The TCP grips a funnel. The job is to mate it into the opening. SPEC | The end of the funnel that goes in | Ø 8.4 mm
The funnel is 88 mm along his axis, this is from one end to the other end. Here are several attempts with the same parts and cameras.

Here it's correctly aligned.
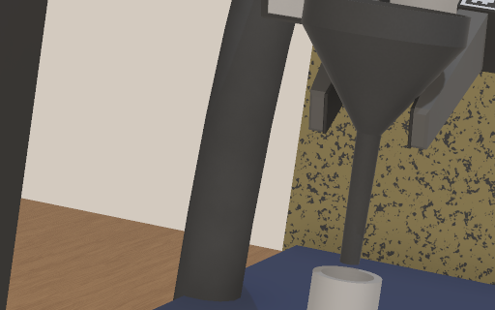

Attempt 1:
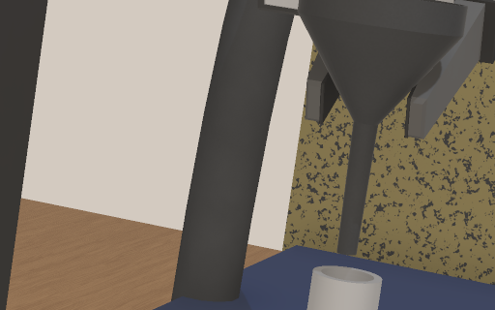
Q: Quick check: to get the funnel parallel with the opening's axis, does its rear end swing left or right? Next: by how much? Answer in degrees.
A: 0 degrees
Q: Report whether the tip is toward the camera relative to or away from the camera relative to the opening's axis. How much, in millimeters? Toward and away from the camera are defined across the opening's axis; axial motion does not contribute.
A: toward, 1.7 mm
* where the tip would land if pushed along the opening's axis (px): [343, 274]
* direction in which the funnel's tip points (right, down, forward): [-0.15, 0.99, 0.06]
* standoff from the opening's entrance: 7.5 mm

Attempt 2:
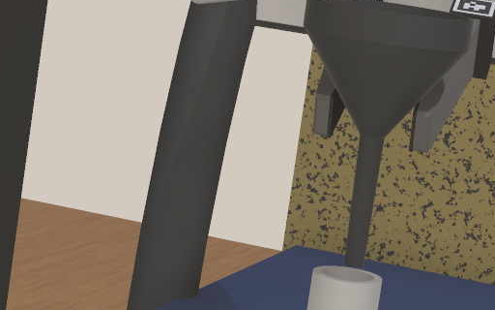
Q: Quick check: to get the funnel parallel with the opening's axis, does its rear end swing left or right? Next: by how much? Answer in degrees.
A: 0 degrees
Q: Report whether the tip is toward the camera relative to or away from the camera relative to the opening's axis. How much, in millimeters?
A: away, 0.7 mm
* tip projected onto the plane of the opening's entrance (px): [352, 274]
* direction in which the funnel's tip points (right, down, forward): [-0.15, 0.98, 0.09]
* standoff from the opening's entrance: 3.4 mm

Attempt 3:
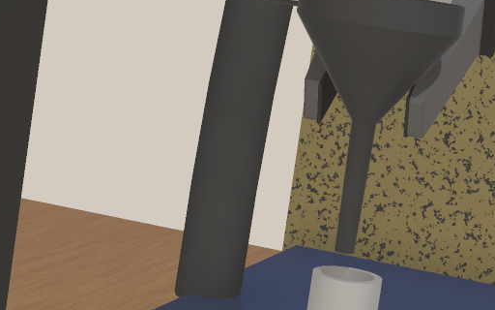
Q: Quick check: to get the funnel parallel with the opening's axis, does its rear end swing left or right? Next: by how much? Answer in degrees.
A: 0 degrees
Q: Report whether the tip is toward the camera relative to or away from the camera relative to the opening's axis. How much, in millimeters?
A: away, 2.0 mm
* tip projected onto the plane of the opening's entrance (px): [341, 272]
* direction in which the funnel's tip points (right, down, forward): [-0.15, 0.99, 0.06]
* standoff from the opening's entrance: 7.2 mm

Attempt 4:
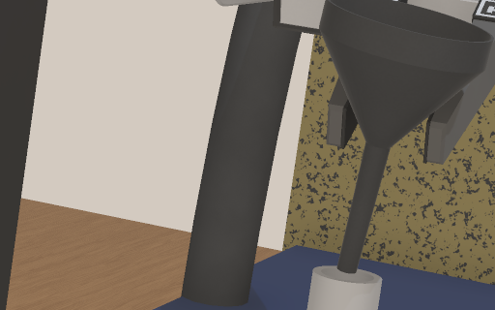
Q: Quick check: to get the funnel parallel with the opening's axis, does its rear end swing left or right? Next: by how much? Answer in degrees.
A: left, 5 degrees
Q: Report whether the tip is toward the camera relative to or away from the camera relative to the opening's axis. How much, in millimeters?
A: toward, 4.9 mm
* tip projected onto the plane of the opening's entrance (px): [345, 277]
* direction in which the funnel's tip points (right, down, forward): [-0.25, 0.95, 0.18]
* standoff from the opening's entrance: 2.6 mm

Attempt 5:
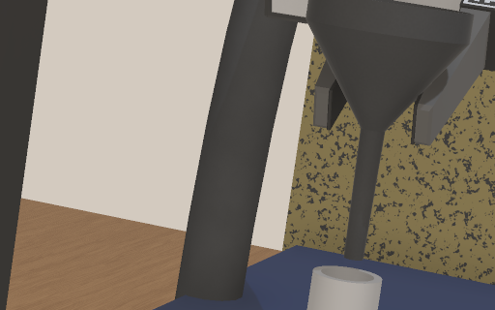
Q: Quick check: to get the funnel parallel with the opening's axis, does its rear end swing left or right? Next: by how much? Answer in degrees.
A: 0 degrees
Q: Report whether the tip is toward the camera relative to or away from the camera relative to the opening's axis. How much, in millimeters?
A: away, 3.1 mm
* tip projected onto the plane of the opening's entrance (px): [351, 273]
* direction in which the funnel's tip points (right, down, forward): [-0.15, 0.99, 0.06]
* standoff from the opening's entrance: 5.1 mm

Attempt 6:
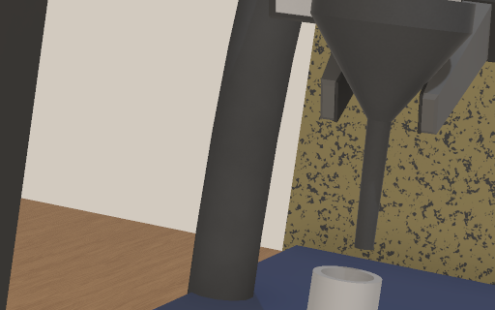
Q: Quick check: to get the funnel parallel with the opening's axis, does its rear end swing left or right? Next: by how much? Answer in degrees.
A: right, 2 degrees
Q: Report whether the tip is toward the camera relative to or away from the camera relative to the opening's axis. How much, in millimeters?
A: away, 10.0 mm
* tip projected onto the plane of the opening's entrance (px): [360, 270]
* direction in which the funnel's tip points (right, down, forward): [-0.12, 0.99, 0.04]
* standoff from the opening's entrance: 7.7 mm

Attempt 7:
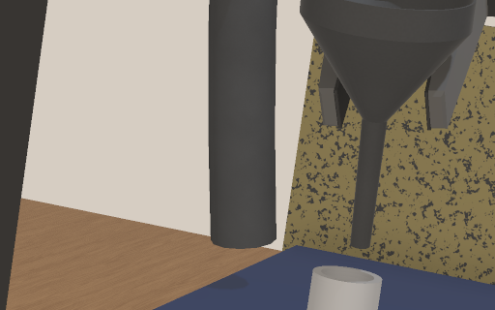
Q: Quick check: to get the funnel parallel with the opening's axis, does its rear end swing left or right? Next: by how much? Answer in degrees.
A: right, 2 degrees
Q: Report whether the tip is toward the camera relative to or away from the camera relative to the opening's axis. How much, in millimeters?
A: toward, 3.6 mm
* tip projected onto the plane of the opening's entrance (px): [355, 277]
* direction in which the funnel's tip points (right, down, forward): [-0.12, 0.96, 0.25]
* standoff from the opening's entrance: 11.2 mm
